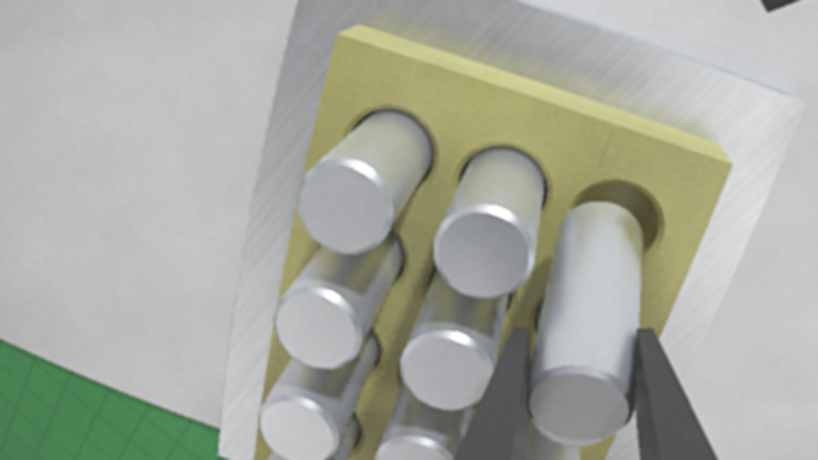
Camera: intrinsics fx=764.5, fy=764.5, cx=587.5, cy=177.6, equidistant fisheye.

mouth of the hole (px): (614, 227)
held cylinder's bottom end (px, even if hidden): (600, 235)
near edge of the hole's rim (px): (610, 184)
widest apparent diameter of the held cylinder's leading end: 75 px
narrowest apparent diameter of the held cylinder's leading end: 62 px
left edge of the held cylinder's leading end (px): (563, 236)
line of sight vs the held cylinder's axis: 34°
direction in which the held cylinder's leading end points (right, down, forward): [0.08, -0.49, 0.87]
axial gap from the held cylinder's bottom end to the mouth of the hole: 7 mm
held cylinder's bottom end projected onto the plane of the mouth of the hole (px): (599, 225)
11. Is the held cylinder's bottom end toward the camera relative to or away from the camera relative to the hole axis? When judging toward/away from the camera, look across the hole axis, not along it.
toward
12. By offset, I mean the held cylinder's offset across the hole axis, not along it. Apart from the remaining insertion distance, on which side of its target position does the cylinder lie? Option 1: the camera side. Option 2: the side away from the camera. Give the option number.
1
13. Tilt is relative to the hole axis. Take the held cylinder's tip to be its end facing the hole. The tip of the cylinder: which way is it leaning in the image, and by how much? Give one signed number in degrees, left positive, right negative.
-7°
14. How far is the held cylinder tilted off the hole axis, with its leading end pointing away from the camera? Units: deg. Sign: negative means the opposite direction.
-12
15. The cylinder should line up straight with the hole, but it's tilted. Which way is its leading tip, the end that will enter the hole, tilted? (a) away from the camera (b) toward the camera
b
